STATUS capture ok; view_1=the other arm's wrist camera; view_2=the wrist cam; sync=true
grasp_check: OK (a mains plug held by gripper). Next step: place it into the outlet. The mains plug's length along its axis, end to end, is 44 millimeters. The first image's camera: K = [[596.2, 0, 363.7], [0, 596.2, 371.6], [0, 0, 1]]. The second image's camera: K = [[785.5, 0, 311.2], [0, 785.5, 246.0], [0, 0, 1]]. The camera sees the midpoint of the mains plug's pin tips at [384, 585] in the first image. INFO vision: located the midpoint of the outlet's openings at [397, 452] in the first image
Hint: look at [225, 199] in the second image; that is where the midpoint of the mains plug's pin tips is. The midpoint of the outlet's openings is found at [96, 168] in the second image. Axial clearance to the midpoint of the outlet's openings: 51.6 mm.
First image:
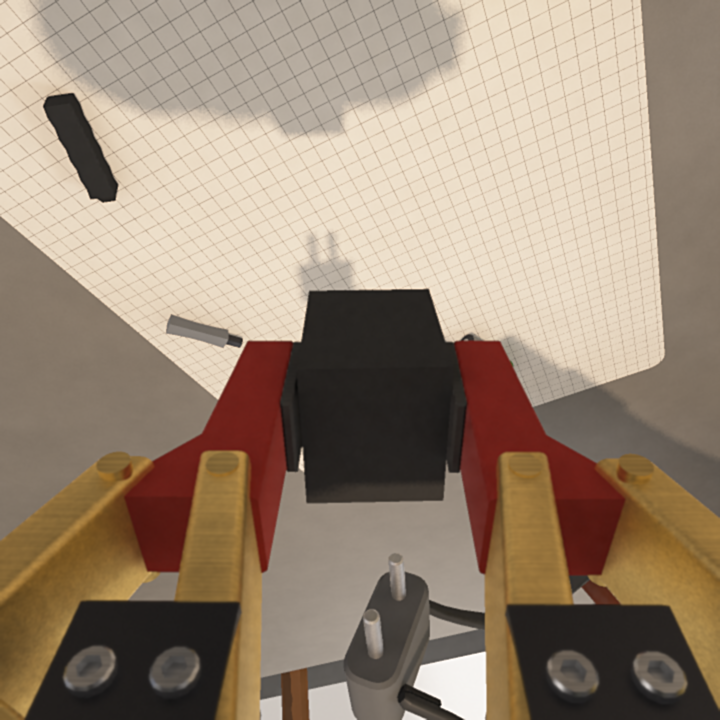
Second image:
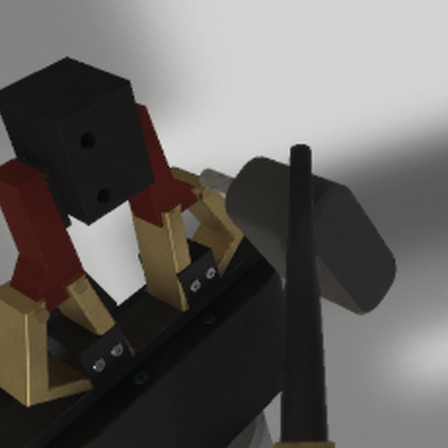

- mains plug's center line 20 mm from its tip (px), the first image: [388, 626]
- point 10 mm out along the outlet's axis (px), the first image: [396, 488]
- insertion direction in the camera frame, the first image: [-0.01, -0.87, -0.49]
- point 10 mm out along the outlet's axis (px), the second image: [119, 179]
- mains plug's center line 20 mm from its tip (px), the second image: [280, 222]
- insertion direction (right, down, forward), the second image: [-0.77, -0.36, 0.53]
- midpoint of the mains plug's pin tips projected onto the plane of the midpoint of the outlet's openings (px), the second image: [94, 140]
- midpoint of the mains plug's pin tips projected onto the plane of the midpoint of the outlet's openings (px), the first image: [385, 430]
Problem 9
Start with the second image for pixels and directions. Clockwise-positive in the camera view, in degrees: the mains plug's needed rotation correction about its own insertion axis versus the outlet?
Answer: 24°
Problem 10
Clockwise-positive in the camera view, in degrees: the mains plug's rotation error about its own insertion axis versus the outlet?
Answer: -24°
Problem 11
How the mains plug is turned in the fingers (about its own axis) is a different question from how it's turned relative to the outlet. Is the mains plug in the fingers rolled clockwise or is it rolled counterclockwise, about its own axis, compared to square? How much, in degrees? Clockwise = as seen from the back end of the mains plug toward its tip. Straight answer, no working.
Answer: 29° counterclockwise
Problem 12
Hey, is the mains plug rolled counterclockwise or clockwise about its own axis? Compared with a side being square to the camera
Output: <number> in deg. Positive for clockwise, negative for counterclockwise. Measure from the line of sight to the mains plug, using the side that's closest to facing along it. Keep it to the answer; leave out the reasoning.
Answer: 19
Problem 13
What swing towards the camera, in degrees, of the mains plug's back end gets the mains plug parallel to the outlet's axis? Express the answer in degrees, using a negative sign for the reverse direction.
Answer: -7
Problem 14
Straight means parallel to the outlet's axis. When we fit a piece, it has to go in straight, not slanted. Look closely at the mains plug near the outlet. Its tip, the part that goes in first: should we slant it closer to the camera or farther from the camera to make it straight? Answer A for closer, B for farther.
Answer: A
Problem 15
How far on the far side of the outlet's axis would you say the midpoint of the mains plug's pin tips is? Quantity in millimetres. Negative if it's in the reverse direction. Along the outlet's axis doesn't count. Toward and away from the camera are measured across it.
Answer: -5.1
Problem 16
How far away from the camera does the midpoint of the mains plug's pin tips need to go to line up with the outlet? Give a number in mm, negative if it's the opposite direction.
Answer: 5.1
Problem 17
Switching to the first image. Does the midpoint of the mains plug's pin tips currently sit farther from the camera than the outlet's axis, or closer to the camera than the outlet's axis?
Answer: farther
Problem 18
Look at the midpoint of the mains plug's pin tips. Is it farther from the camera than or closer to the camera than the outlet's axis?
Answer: farther
